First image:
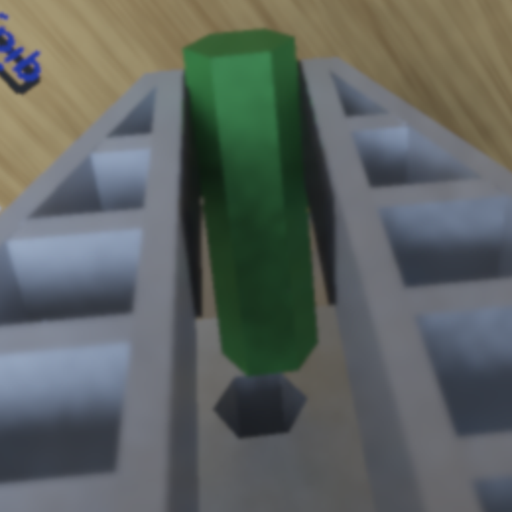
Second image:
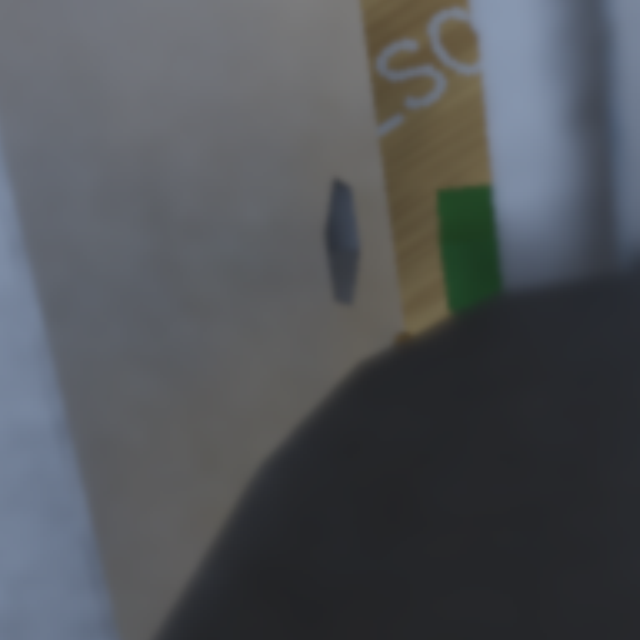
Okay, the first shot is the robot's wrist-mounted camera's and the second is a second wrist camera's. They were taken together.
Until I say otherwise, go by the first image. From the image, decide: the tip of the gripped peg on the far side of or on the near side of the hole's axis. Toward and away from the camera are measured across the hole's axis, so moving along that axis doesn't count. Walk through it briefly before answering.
The first image: tip at (270, 348), hole at (260, 403)
The second image: tip at (444, 253), hole at (343, 242)
Let g be the gap along the axis, d the offset away from the first image's camera, and s the offset to the right in the first image
s ≈ 2.1 mm
In the first image it looks 7.4 mm out along the axis: 0.7 g + 0.71 d - 0.01 s = 7.4
In the second image it looks 9.7 mm out along the axis: 0.97 g + 0.23 d + 0.09 s = 9.7
Solving: g = 9.6 mm, d = 1.0 mm
Answer: Far side

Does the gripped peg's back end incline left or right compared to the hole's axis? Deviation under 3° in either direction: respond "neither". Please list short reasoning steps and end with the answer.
Tip at (270, 348)
30 mm back along its center line: (250, 153)
If it were straight, that would be at (254, 165)
The difference has a component of 3.4 px left
At about 7.9 px/mm, that's 3.4 / 7.9 = 0.4 mm
Its back end leans asin(0.4 / 30) = 1° that way, so its tip points right
Answer: neither

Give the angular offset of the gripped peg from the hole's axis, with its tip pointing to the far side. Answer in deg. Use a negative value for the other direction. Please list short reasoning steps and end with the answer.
Tip at (270, 348)
30 mm back along its center line: (250, 153)
If it were straight, that would be at (254, 165)
The difference has a component of 14.4 px to the far side
At about 3.87 px/mm, that's 14.4 / 3.87 = 3.7 mm
Its back end leans asin(3.7 / 30) = 7° that way, so its tip points to the near side
Answer: -7
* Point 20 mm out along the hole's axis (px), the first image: (249, 296)
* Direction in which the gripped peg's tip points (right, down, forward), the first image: [0.08, 0.92, 0.38]
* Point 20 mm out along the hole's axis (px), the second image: (546, 232)
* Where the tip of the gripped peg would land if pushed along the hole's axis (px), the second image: (348, 258)
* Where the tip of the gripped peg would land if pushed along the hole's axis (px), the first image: (274, 397)

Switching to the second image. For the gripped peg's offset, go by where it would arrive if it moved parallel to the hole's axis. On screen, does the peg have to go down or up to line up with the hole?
Up

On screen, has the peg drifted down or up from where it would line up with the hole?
Down
